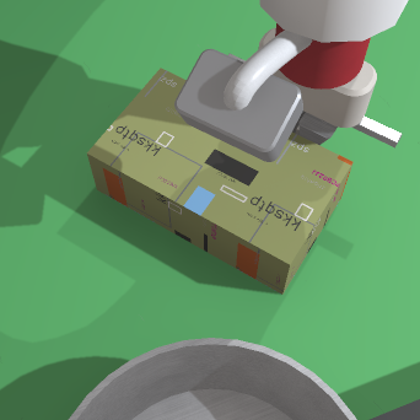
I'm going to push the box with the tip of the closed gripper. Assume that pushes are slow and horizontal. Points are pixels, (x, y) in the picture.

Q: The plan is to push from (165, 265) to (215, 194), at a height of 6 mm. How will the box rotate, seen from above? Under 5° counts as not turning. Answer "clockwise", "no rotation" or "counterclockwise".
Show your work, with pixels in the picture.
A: In the picture, it goes mostly up.
The center of mass is at (219, 176). Projected to the push's height, it's at (218, 189).
The push's line passes through the center of mass.
Pushing up, through the center of mass, slides it with almost no turn.
Answer: no rotation
